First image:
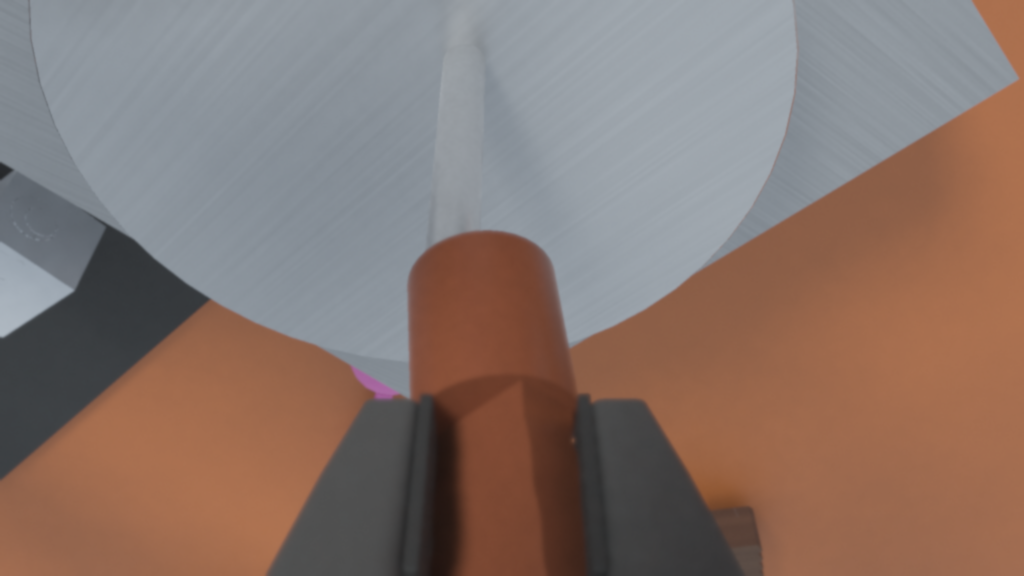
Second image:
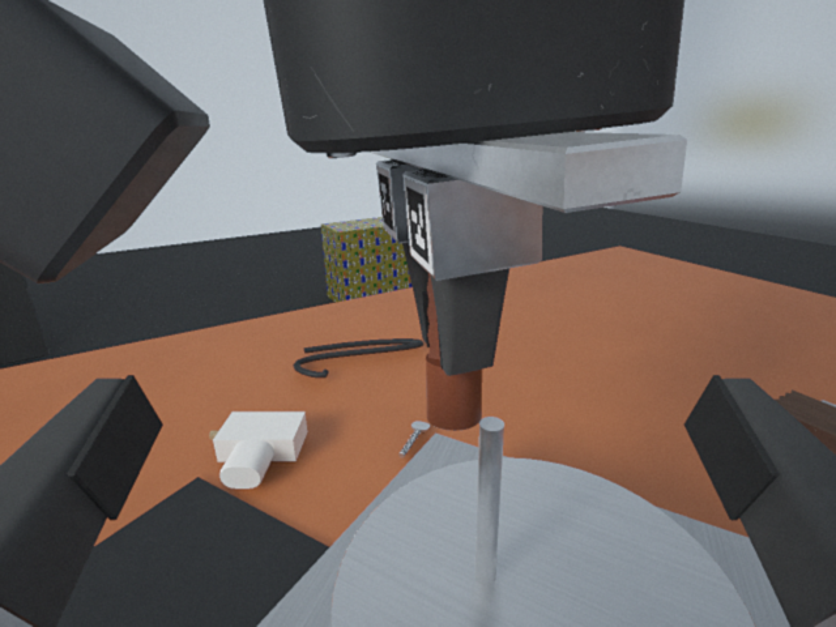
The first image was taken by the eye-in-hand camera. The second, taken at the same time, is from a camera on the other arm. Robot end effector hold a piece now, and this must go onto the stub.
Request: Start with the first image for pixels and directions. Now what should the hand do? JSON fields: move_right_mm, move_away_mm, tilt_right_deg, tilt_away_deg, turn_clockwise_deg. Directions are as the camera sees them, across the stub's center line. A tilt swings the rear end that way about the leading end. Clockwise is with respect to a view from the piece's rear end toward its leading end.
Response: {"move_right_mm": -3.1, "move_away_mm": 8.9, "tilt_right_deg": -6, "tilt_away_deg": -1, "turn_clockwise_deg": 0}
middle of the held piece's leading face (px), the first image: (481, 282)
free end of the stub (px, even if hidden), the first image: (447, 334)
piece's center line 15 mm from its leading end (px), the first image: (495, 415)
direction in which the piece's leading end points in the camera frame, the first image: [-0.10, -0.73, 0.68]
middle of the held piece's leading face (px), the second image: (454, 417)
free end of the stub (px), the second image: (491, 423)
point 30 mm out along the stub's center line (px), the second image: (496, 311)
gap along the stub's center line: 1 mm
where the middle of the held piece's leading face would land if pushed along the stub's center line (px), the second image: (453, 421)
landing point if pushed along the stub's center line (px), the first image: (481, 273)
